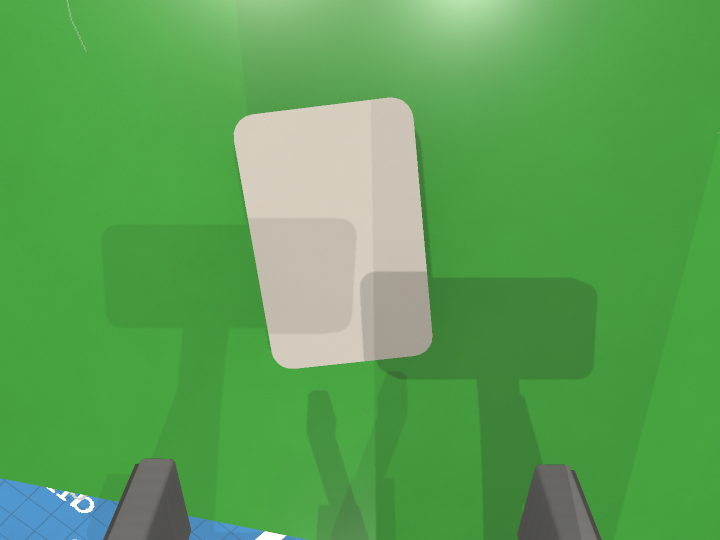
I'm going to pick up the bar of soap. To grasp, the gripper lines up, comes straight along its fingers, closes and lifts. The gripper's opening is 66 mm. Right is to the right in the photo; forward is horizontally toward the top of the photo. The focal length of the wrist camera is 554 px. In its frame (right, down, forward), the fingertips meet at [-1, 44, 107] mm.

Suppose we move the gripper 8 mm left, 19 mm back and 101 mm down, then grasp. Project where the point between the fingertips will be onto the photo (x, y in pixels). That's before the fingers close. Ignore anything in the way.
[337, 357]

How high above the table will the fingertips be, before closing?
9 mm

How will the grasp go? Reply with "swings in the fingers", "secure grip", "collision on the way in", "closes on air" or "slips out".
slips out

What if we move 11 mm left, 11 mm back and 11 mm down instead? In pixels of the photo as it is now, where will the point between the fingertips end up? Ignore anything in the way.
[304, 506]

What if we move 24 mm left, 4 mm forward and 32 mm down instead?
[260, 397]

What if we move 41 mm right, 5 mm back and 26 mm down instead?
[527, 442]

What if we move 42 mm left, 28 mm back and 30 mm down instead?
[196, 510]

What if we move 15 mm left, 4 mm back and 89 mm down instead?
[315, 332]

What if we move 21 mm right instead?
[465, 498]

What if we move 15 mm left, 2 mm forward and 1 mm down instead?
[276, 488]
